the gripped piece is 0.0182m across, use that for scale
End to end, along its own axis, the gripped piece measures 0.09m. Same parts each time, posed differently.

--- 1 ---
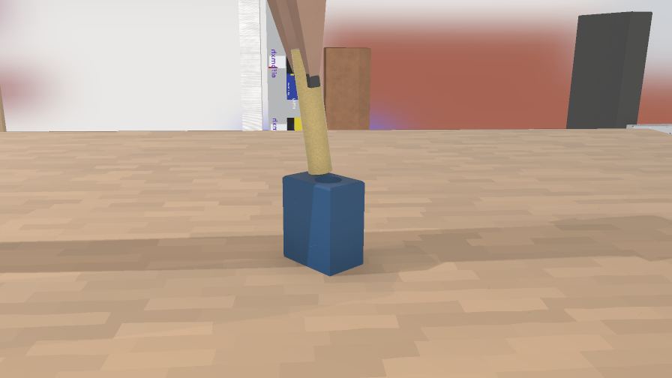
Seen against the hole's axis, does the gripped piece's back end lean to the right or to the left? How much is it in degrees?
8° left
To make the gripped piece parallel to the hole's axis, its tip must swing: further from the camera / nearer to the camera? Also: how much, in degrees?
3° nearer
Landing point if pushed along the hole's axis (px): (320, 175)
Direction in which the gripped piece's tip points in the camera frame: [0.12, 0.95, 0.30]

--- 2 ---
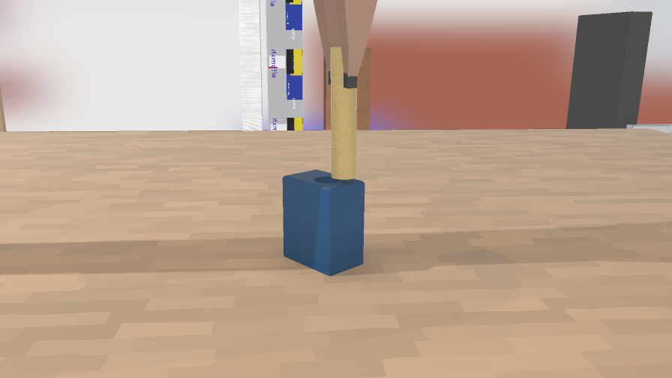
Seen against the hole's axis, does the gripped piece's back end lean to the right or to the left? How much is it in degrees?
1° left
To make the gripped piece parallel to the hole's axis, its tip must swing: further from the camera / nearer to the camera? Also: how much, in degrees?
0°
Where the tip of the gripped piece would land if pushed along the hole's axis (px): (343, 181)
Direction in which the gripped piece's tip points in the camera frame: [0.01, 0.97, 0.25]

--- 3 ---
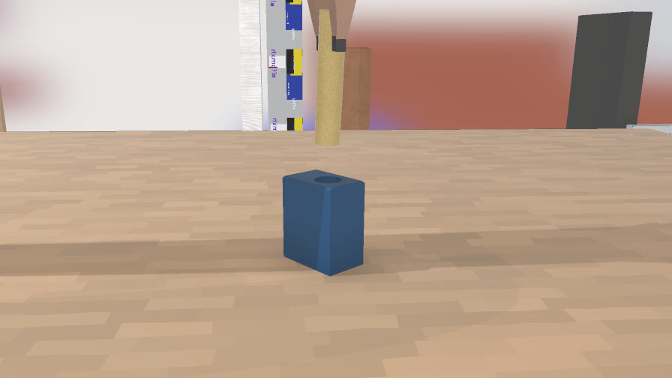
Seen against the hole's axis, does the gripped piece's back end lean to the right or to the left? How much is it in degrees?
2° right
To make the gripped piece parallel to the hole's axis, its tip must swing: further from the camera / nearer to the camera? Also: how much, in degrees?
7° nearer
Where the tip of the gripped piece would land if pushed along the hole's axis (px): (326, 179)
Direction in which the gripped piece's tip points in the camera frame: [-0.05, 0.93, 0.36]

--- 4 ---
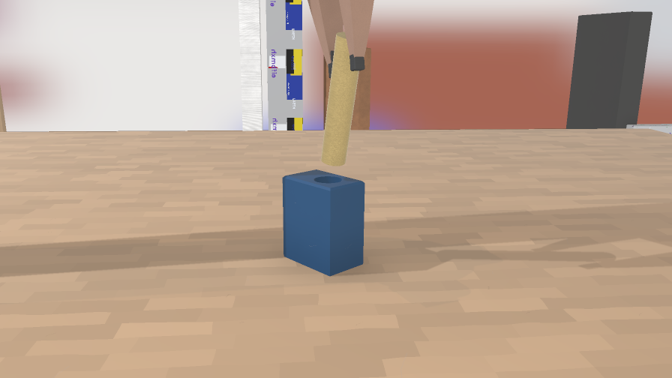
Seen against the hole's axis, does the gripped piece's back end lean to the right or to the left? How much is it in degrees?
6° right
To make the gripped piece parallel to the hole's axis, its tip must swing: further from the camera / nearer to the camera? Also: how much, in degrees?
15° nearer
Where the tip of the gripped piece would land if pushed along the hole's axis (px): (333, 179)
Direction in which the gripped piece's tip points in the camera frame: [-0.12, 0.87, 0.49]

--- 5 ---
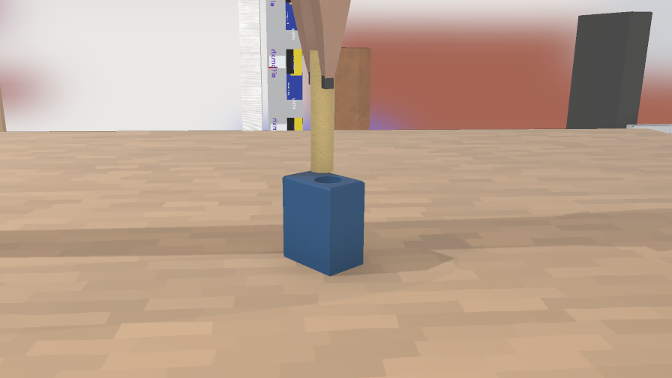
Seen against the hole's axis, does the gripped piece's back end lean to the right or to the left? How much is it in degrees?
0°
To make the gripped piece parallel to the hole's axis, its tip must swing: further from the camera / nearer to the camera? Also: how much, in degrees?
0°
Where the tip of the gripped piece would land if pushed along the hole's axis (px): (322, 170)
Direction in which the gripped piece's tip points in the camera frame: [-0.01, 0.97, 0.25]

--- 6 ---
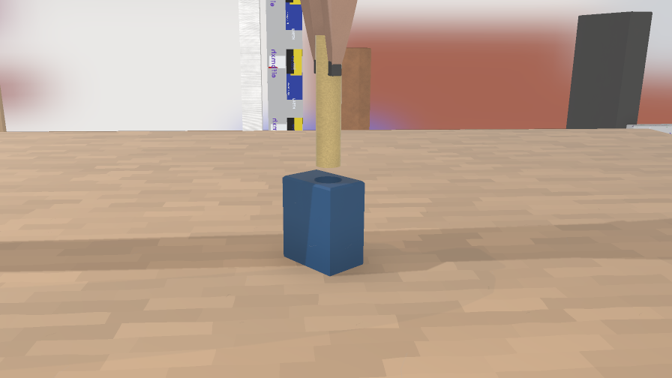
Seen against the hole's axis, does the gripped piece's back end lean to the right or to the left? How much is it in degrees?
0°
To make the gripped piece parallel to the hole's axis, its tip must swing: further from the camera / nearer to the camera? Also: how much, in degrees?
0°
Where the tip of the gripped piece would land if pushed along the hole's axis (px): (328, 179)
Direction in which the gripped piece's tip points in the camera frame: [-0.01, 0.97, 0.25]

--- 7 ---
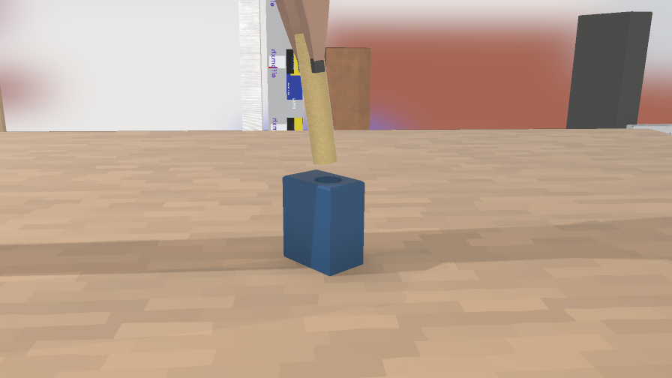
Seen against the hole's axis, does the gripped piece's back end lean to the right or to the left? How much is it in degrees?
8° left
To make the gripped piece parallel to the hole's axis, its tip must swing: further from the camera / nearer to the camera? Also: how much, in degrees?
1° nearer
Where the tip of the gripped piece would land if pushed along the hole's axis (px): (325, 179)
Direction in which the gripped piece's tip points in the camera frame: [0.12, 0.96, 0.26]

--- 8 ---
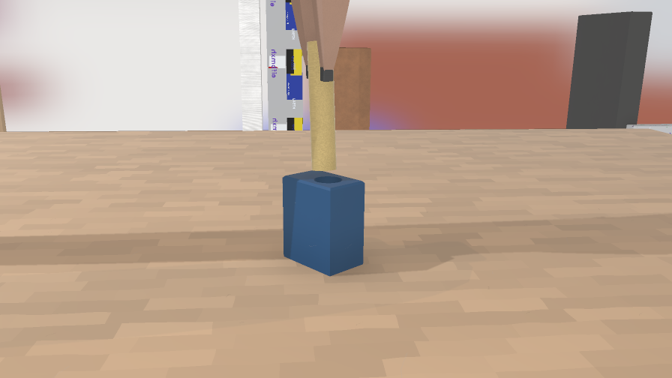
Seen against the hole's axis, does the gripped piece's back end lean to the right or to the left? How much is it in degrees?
2° left
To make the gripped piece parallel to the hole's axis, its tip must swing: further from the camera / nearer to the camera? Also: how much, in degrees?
6° further
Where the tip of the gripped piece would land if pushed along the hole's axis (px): (324, 178)
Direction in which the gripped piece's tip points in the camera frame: [0.03, 0.99, 0.15]
